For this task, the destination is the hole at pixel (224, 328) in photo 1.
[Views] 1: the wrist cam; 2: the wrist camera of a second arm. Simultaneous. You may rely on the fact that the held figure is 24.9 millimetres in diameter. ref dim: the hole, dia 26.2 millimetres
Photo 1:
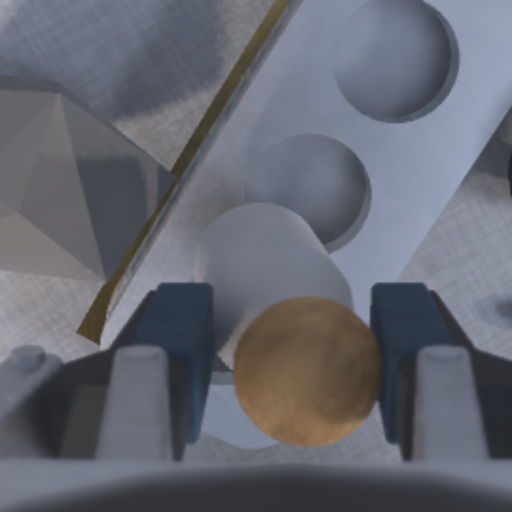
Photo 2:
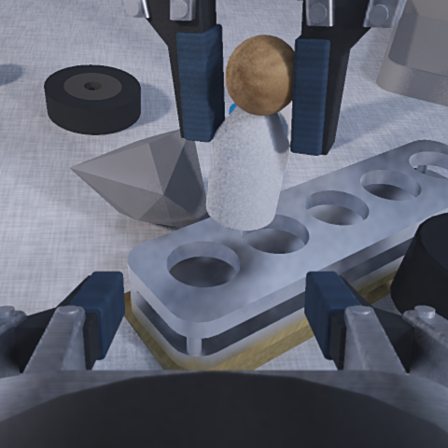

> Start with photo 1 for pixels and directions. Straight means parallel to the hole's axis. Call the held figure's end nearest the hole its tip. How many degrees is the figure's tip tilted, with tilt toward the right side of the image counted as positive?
-5°
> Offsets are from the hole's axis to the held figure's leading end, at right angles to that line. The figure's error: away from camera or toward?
Toward the camera.
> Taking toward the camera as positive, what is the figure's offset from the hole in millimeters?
17.5 mm
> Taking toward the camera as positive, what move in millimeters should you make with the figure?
-17.5 mm
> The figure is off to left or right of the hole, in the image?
Right
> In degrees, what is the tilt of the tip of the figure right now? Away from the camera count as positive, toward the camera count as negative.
-3°
